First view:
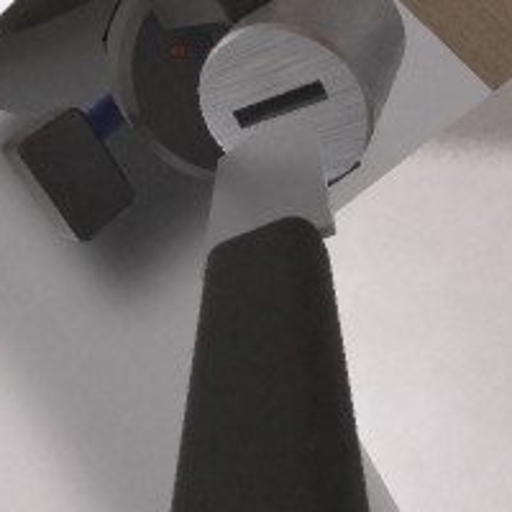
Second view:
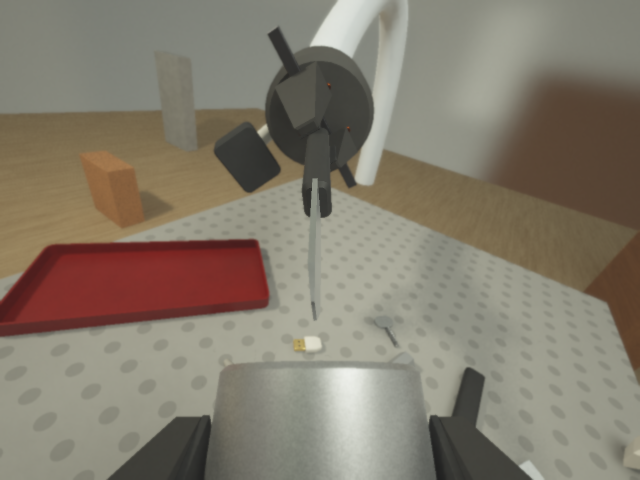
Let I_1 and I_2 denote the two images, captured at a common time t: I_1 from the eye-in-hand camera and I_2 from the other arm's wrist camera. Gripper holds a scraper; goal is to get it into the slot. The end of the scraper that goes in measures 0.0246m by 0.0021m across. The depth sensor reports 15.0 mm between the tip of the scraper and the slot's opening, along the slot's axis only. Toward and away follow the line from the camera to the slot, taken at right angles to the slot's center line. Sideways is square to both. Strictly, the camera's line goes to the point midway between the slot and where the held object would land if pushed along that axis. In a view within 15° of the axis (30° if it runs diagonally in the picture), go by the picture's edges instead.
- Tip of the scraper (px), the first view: [267, 131]
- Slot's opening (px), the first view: [279, 105]
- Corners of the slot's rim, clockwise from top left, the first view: [231, 111], [319, 79], [329, 98], [241, 129]
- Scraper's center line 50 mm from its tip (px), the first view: [267, 233]
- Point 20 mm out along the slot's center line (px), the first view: [253, 144]
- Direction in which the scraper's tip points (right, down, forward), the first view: [0.01, -0.33, 0.94]
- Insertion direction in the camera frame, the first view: [0.34, -0.46, 0.82]
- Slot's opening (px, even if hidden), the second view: [313, 367]
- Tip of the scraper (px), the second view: [314, 311]
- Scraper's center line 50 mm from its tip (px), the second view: [316, 212]
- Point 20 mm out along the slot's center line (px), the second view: [314, 292]
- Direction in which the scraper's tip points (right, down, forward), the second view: [-0.01, 0.65, -0.76]
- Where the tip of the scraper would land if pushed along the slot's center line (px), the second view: [313, 368]
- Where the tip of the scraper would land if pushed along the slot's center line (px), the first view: [285, 102]

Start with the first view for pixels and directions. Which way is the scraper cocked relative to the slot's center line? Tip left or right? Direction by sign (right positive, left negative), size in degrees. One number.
-11.6

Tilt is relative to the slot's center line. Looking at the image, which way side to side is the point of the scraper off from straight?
Left

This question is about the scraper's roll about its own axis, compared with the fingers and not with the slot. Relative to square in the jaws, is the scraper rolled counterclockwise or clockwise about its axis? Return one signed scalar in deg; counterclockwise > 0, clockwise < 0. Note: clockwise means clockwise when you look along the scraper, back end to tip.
24.2

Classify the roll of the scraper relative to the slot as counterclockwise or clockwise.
Clockwise

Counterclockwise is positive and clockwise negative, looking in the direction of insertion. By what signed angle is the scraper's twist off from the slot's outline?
-3.8°

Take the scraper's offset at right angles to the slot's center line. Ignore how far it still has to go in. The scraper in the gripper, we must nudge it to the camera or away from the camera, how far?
Away from the camera, 1.9 mm.

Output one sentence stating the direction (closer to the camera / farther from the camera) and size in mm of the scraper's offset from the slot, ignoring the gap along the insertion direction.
The scraper is 1.9 mm closer to the camera.

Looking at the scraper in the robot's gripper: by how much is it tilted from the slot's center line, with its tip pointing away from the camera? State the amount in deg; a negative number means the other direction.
18.4

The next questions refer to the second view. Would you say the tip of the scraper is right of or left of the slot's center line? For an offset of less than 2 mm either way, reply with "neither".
neither
